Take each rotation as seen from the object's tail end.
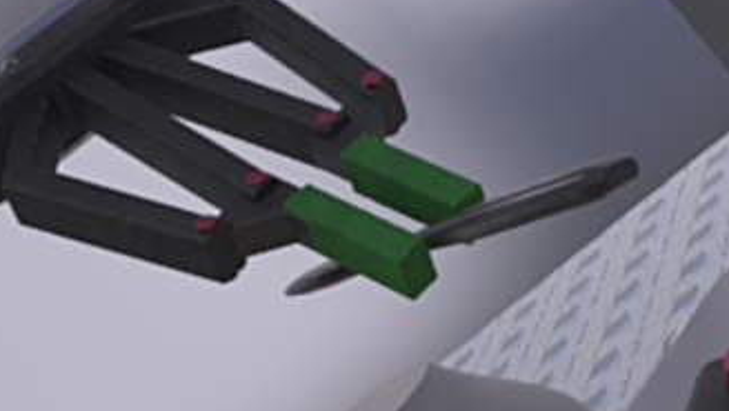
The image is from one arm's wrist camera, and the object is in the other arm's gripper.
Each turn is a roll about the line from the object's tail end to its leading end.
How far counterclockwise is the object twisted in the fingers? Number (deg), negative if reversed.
17
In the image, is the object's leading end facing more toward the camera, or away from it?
toward
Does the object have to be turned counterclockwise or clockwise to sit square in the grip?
clockwise
